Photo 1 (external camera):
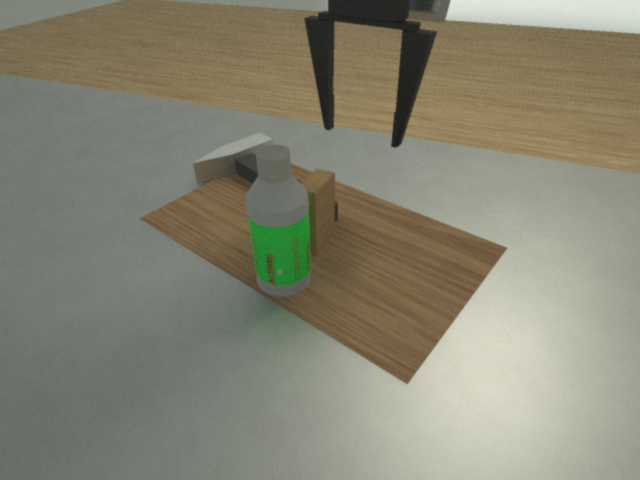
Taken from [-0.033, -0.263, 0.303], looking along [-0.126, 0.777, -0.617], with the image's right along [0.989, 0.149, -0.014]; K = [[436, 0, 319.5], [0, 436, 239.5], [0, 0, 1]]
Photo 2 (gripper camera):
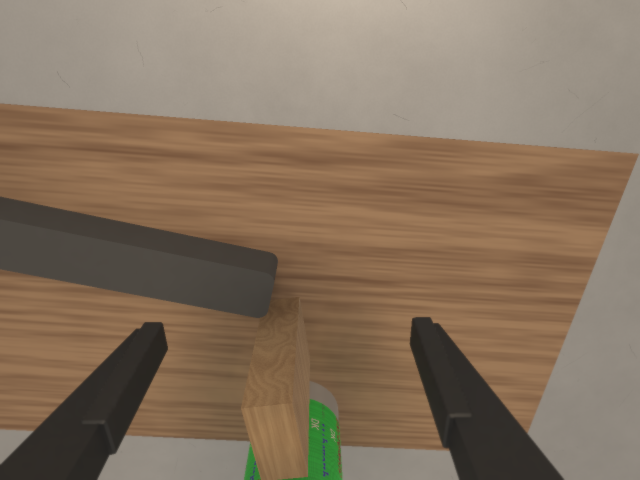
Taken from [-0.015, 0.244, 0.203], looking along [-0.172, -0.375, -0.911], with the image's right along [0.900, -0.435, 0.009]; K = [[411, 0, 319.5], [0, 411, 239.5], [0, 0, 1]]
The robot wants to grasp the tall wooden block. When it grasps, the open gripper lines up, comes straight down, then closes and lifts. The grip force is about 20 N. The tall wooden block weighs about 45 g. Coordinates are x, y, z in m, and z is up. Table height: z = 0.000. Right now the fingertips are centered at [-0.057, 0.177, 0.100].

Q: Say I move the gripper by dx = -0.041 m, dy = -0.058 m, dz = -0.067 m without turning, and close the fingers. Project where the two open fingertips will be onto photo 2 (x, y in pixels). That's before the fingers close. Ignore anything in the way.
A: [206, 364] and [348, 361]

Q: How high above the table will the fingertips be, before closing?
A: 0.033 m

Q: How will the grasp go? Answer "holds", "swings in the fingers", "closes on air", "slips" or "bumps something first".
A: holds
